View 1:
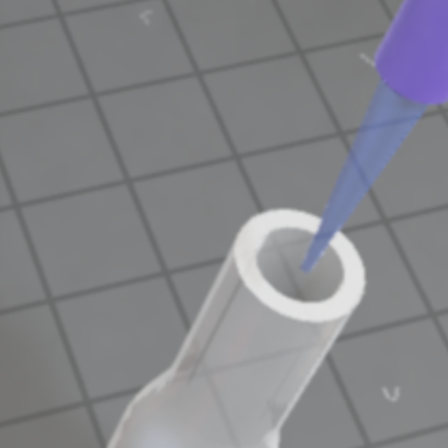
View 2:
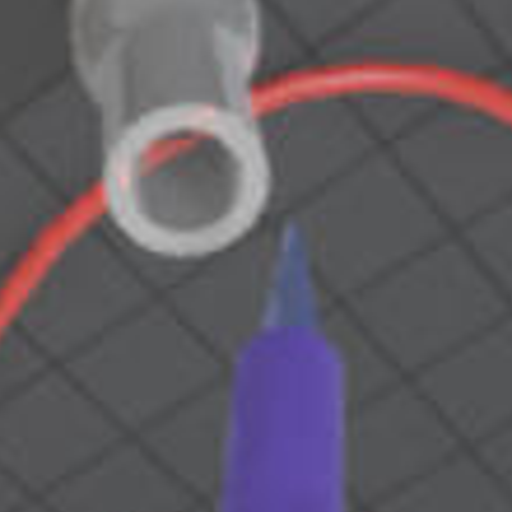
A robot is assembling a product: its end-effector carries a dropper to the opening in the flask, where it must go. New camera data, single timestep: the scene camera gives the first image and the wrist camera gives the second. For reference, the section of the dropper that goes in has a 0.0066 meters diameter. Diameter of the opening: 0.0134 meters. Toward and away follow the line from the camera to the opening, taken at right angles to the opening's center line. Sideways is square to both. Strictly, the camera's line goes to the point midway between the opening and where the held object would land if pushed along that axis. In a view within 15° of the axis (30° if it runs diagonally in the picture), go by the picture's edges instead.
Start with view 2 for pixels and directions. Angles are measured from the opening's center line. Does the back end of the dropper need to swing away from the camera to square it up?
Yes
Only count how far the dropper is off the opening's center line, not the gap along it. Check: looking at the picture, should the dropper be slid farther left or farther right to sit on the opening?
Farther left
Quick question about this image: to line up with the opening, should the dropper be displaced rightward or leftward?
It should be displaced leftward.
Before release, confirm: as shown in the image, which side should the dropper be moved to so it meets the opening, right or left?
Left
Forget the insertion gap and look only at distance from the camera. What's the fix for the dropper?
Move it toward the camera.
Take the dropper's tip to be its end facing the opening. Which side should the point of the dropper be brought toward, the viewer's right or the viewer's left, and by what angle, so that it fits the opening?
The viewer's left, 6.8°
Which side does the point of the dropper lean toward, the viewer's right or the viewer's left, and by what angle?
The viewer's right, 6.8°
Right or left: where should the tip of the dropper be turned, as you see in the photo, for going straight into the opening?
left
